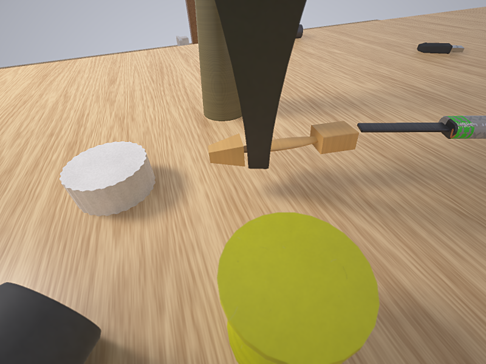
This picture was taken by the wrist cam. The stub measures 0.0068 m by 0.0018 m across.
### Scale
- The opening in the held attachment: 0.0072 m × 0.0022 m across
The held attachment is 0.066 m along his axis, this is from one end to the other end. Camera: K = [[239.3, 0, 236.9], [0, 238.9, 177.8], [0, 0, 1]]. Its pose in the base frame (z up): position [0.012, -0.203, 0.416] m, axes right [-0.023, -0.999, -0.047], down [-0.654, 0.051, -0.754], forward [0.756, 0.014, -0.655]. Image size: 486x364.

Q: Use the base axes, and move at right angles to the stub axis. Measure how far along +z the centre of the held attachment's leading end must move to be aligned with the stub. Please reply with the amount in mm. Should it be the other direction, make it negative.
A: 2.5
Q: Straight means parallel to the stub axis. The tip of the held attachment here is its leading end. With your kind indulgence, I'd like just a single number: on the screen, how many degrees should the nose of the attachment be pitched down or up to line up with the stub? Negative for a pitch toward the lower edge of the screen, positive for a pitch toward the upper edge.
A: -7°
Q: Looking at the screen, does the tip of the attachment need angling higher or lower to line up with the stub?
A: Lower
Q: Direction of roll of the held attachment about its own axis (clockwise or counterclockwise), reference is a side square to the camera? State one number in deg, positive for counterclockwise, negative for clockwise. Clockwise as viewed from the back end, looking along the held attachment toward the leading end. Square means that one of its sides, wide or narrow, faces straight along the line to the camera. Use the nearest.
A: -29
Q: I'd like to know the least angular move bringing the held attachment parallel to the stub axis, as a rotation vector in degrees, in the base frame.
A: [1, 0, -12]
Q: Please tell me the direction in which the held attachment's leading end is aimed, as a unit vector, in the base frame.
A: [0.12, -0.99, 0.02]
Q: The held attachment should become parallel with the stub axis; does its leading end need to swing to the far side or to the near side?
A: Near side
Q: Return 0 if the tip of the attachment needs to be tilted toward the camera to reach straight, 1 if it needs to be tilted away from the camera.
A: 0
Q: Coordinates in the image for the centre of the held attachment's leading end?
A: [349, 134]
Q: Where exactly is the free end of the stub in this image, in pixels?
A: [359, 127]
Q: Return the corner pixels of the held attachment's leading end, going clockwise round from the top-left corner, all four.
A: [343, 120], [359, 132], [355, 149], [340, 136]
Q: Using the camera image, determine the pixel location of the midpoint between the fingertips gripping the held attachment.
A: [258, 158]
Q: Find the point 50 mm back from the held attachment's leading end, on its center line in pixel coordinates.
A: [243, 149]
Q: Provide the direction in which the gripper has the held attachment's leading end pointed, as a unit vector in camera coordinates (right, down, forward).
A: [0.99, -0.15, 0.06]
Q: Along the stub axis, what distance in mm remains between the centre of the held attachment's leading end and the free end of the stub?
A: 4.1 mm
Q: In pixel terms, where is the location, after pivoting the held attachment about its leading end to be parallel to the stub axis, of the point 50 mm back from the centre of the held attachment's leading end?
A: [242, 134]
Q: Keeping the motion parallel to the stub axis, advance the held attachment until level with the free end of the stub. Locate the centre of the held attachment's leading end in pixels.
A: [358, 134]
